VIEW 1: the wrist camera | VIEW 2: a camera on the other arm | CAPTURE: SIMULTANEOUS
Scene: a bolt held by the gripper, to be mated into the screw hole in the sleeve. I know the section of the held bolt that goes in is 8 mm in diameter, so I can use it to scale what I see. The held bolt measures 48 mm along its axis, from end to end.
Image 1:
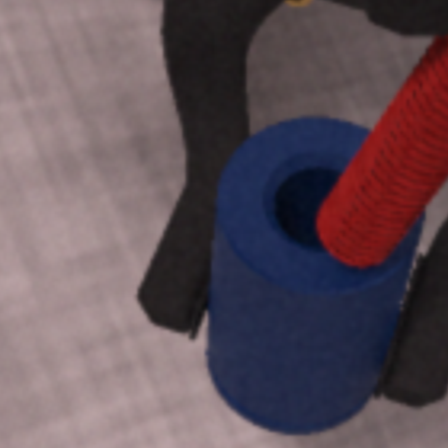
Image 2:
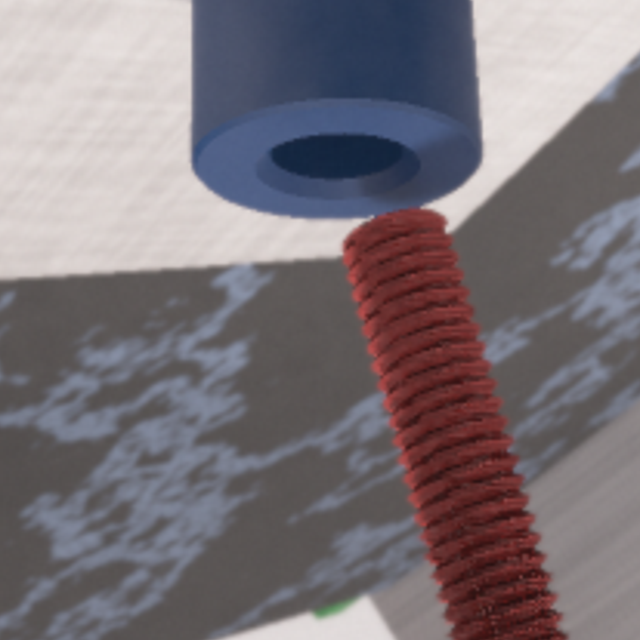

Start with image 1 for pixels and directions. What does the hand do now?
Tilt the bolt's tail end 13 deg left, pivoting on its leading end. Shift the bolt 0.4 cm left and 0.4 cm away from the camera. Then guide it straight in.
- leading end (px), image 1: (355, 230)
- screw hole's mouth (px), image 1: (321, 201)
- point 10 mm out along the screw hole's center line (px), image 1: (332, 144)
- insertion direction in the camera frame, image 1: [-0.16, 0.51, 0.84]
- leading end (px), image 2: (392, 231)
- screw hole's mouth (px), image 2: (337, 167)
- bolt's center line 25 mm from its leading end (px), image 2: (489, 567)
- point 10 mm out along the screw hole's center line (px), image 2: (341, 304)
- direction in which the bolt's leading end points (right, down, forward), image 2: [-0.22, -0.86, 0.46]
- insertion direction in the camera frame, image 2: [0.01, -0.90, 0.43]
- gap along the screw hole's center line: 0.3 cm
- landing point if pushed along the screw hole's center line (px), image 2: (390, 190)
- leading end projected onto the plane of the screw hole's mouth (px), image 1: (351, 247)
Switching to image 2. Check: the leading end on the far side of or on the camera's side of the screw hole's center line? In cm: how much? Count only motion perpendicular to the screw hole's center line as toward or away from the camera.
far side, 0.4 cm
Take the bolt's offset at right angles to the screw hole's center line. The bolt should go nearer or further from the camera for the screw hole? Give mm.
Nearer, 4 mm.
